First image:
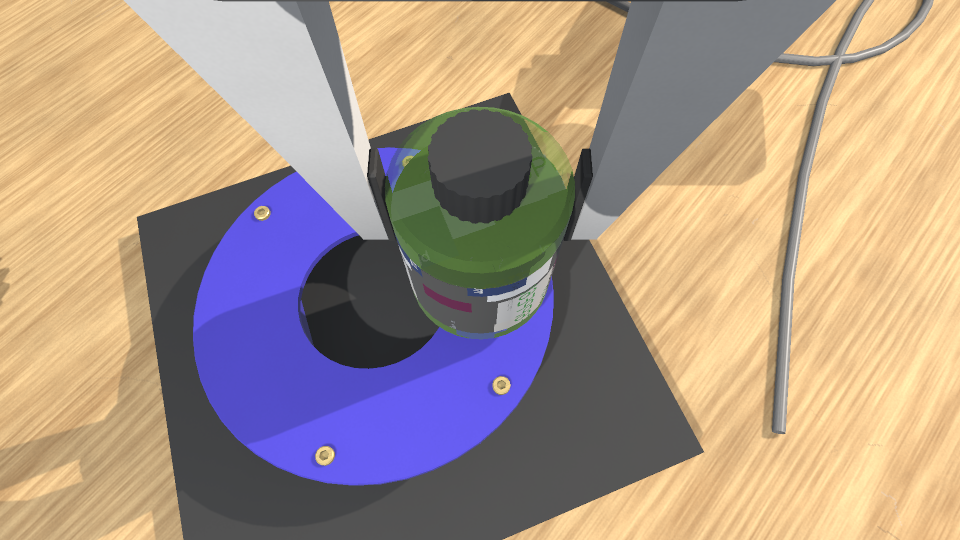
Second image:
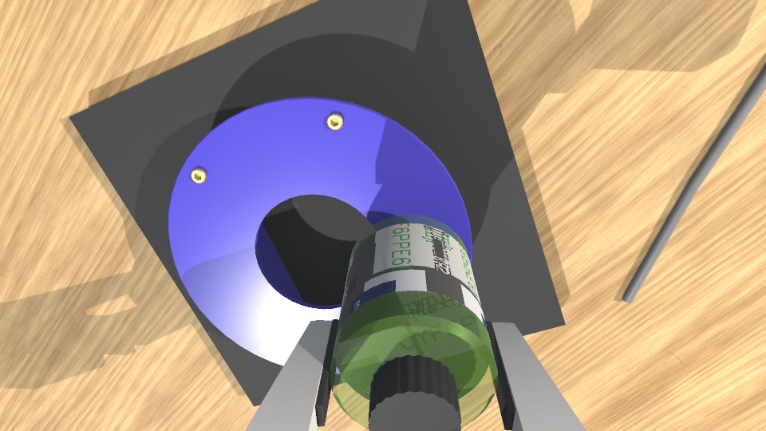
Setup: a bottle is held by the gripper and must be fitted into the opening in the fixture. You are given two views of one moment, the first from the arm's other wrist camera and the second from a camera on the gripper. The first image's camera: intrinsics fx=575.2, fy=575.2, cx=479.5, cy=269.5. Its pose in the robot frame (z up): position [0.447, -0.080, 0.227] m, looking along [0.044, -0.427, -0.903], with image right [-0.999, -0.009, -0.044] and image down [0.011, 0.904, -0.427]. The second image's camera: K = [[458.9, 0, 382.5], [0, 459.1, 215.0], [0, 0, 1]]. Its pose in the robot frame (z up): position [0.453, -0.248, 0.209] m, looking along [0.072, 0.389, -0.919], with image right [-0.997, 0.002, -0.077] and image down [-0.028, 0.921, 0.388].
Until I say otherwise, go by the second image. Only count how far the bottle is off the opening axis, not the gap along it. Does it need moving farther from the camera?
Yes.
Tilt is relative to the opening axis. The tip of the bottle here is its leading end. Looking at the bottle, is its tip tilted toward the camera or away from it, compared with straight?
toward
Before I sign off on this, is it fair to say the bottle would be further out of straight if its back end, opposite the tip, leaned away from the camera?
Yes
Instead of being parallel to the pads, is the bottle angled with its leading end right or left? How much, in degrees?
0°
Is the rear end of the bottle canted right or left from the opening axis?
Right
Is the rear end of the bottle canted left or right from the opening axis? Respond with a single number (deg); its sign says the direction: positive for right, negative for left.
+3
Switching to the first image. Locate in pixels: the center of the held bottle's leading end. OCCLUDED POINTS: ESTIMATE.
[480, 274]
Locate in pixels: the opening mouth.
[373, 294]
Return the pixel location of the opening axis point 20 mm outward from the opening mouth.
[360, 270]
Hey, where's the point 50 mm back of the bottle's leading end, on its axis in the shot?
[480, 203]
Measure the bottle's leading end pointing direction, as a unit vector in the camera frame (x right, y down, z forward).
[0.00, 0.37, 0.93]
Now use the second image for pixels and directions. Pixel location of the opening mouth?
[318, 254]
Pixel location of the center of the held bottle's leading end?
[409, 264]
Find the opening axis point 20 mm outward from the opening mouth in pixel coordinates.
[307, 279]
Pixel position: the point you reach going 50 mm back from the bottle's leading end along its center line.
[412, 357]
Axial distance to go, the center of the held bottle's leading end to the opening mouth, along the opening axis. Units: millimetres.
10 mm
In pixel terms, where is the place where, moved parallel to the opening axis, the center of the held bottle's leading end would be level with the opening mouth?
[409, 252]
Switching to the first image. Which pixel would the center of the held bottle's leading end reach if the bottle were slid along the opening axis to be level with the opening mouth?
[481, 286]
